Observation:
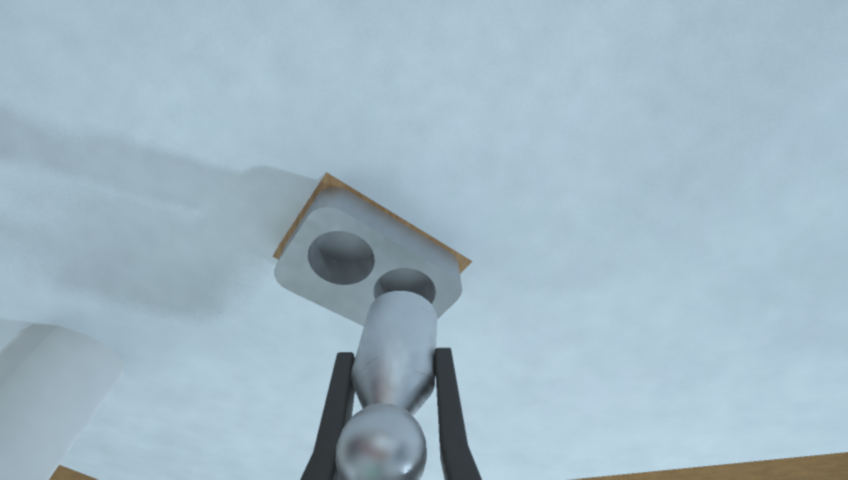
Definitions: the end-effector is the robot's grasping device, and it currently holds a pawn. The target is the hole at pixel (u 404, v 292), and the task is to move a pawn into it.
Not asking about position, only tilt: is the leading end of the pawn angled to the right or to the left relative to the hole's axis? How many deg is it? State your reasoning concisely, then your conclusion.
Leading end at (402, 318)
50 mm back along its center line: (381, 454)
If it were straight, that would be at (397, 461)
The difference has a component of 16.2 px to the left
At about 4.07 px/mm, that's 16.2 / 4.07 = 4.0 mm
Its tail end leans asin(4.0 / 50) = 5° that way, so its leading end points to the right
Answer: 5 deg right
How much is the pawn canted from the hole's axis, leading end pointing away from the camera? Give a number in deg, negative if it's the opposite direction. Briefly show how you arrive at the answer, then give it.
If it were straight, the pawn would be seen about 44° from end-on
It's seen about 41° from end-on
Its tail end leans 44 - 41 = 3° nearer to the camera, so its leading end points further from the camera
Answer: +3
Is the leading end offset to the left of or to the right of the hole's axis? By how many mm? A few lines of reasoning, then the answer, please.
Leading end at (402, 318), hole at (404, 292)
Gap along the axis ≈ 29.6 mm
Pushed straight in, it lands at (404, 267)
Its miss has a component of 1.3 px to the left
Scale that way ≈ 2.34 px/mm
Offset = 1.3 / 2.34 = 0.6 mm
Answer: 0.6 mm left
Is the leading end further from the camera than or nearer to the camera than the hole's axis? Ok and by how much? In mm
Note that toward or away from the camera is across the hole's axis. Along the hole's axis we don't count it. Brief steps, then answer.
Leading end at (402, 318), hole at (404, 292)
Gap along the axis ≈ 29.6 mm
Pushed straight in, it lands at (404, 267)
Its miss has a component of 25.2 px nearer to the camera
Scale that way ≈ 1.83 px/mm
Offset = 25.2 / 1.83 = 13.8 mm
Answer: 13.8 mm nearer
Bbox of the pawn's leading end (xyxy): [369, 291, 435, 342]
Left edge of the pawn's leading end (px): (369, 315)
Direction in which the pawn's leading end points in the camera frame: [0.05, -0.49, 0.87]
